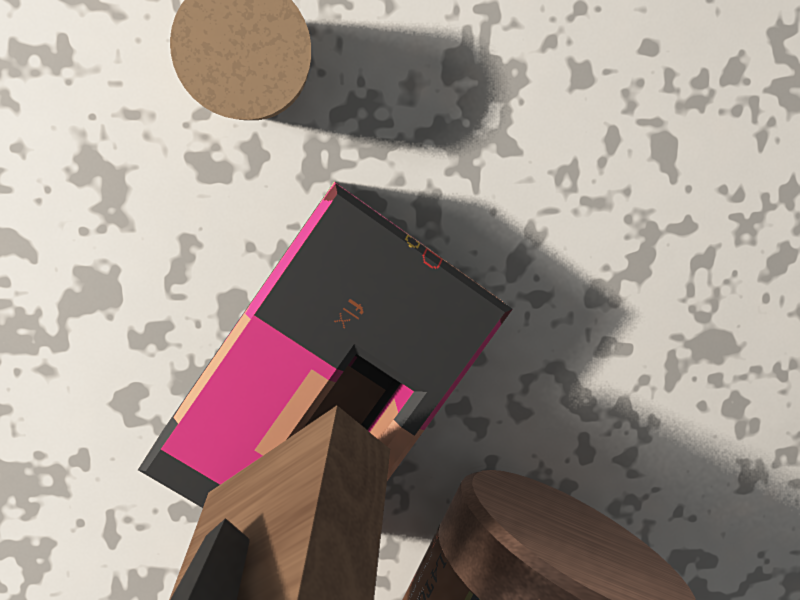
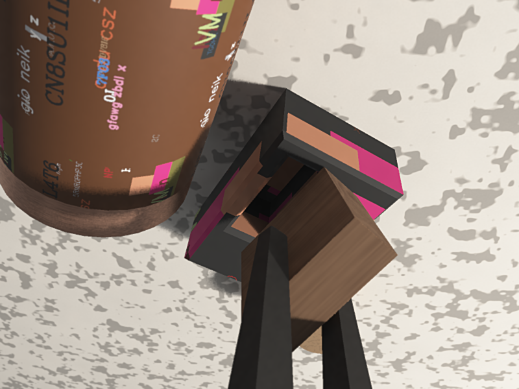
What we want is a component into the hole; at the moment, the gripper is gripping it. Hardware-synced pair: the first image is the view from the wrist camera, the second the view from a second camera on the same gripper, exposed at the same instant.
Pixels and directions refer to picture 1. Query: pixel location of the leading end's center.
(296, 471)
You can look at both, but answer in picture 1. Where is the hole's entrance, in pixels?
(333, 448)
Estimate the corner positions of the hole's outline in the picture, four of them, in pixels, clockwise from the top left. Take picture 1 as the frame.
(356, 355), (414, 394), (311, 536), (252, 501)
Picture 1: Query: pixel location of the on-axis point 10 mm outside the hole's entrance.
(333, 466)
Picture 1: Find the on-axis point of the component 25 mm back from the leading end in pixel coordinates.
(270, 574)
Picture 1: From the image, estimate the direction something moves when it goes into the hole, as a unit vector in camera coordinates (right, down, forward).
[-0.10, -0.18, 0.98]
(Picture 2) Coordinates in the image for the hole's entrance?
(276, 207)
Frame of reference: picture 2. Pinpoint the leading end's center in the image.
(298, 224)
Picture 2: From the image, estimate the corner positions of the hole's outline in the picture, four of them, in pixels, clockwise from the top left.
(288, 160), (328, 181), (266, 246), (230, 230)
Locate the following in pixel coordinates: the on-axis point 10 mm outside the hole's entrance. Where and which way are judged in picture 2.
(274, 228)
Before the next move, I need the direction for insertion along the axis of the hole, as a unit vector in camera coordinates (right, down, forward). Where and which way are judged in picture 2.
[0.09, -0.69, 0.72]
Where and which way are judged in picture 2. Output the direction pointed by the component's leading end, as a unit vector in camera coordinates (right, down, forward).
[-0.04, -0.33, 0.94]
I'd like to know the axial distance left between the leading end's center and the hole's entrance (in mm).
9.3 mm
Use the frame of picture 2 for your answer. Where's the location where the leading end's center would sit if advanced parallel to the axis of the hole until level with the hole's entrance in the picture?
(298, 205)
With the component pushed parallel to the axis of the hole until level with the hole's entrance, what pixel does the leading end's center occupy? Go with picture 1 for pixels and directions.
(298, 454)
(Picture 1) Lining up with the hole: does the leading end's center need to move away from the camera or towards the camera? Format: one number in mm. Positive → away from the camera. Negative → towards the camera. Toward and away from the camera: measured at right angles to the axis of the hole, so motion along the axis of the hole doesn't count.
-1.6
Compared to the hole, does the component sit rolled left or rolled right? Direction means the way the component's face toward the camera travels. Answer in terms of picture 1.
Right
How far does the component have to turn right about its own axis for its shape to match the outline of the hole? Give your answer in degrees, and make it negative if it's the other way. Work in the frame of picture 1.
-11.5
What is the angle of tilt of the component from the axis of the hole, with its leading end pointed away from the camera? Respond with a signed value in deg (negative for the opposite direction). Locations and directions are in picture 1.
-24.2
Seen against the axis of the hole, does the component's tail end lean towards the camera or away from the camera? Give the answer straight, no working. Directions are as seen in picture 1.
Away
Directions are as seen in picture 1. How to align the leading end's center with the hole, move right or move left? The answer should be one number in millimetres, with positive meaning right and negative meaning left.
7.9
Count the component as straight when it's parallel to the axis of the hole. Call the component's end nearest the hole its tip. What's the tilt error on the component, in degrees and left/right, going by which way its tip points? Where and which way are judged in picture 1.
7.5° right
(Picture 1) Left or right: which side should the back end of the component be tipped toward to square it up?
Right
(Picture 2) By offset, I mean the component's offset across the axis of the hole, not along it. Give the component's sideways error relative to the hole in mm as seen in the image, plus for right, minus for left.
+7.8 mm
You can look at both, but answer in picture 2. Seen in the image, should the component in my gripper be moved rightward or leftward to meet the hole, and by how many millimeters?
Leftward, 7.8 mm
